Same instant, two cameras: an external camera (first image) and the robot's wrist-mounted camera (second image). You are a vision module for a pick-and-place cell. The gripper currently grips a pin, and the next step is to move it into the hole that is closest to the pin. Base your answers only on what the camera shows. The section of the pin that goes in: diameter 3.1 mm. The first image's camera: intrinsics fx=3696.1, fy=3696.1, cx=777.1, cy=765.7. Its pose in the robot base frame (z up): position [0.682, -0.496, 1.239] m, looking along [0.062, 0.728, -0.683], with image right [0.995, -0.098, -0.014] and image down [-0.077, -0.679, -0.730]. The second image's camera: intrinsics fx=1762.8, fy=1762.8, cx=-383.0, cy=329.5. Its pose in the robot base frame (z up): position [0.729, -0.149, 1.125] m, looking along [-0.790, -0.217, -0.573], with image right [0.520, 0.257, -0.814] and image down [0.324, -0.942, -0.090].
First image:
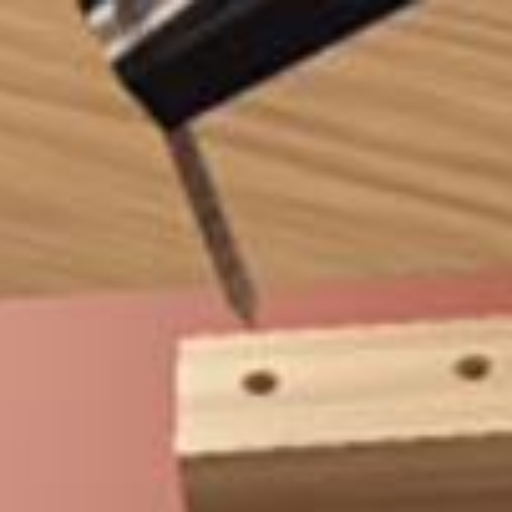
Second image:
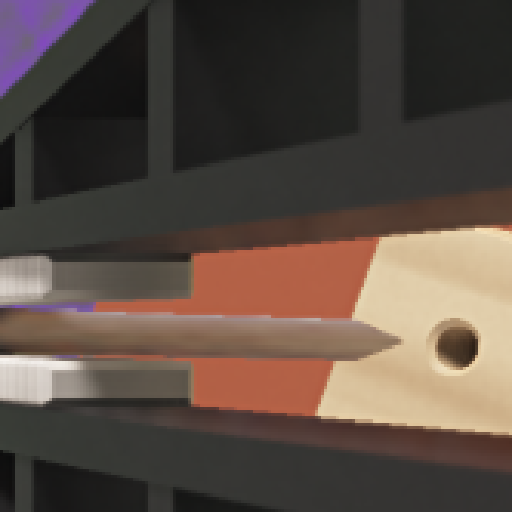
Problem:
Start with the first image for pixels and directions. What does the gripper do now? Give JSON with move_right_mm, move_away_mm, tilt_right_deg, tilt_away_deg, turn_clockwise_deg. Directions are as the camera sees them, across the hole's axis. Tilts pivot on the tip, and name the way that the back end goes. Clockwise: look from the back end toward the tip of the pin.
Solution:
{"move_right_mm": 0.0, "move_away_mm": 0.1, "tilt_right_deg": 10, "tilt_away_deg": 7, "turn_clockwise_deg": 0}
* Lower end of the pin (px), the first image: (253, 329)
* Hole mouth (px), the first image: (260, 382)
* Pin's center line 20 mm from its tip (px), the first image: (201, 194)
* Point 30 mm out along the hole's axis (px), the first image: (229, 153)
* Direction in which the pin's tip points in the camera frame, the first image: [0.16, 0.62, 0.77]
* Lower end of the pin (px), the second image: (400, 341)
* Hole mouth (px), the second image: (453, 347)
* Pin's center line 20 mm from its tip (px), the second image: (195, 336)
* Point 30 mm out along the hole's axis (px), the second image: (216, 310)
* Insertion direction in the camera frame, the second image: [0.81, 0.09, 0.57]
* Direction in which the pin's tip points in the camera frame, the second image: [0.91, 0.02, 0.40]
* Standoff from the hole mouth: 7.4 mm
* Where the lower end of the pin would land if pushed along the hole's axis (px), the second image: (452, 349)
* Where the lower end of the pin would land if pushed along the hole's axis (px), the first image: (261, 383)
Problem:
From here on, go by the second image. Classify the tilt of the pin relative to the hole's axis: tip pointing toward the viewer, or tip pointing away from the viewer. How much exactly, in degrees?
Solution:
11 degrees toward
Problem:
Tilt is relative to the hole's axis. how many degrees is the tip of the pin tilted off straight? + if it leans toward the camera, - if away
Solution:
+11°
